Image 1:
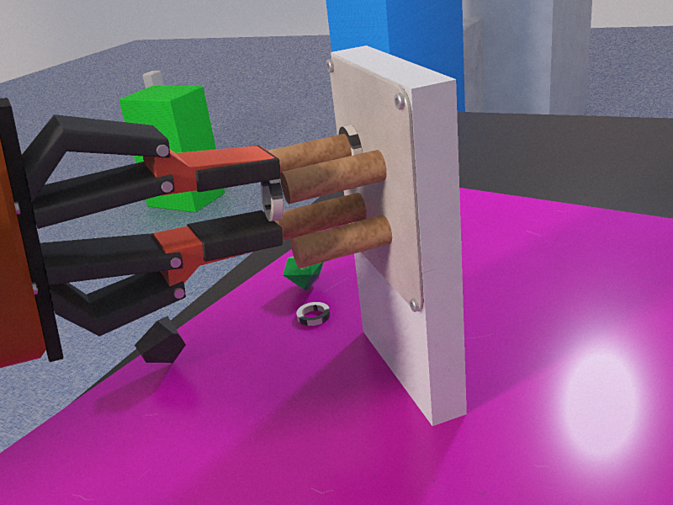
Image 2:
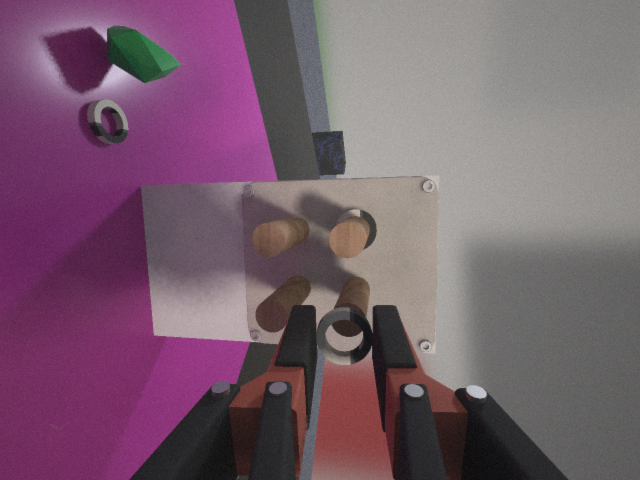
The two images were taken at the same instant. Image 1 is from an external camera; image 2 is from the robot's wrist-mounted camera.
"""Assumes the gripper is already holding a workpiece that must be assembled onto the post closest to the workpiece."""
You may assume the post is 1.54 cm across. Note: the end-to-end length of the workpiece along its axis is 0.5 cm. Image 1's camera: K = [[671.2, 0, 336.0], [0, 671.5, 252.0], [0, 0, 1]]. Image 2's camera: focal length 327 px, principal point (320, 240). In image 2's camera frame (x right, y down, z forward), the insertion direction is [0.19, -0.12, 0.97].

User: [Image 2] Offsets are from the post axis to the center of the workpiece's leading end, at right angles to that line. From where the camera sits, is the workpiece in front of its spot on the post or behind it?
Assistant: behind
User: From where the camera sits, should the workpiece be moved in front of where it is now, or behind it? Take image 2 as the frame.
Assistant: in front
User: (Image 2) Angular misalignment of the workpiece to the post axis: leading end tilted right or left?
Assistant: left
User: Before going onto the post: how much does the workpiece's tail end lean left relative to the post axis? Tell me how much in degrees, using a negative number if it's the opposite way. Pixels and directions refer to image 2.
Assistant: -7
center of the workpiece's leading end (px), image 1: (276, 195)
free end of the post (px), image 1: (285, 188)
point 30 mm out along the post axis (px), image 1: (222, 203)
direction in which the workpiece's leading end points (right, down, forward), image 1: [0.94, -0.15, 0.31]
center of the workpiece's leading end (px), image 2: (344, 333)
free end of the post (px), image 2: (347, 320)
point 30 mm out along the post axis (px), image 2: (338, 351)
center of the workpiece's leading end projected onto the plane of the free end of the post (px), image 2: (345, 328)
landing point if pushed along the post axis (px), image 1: (287, 192)
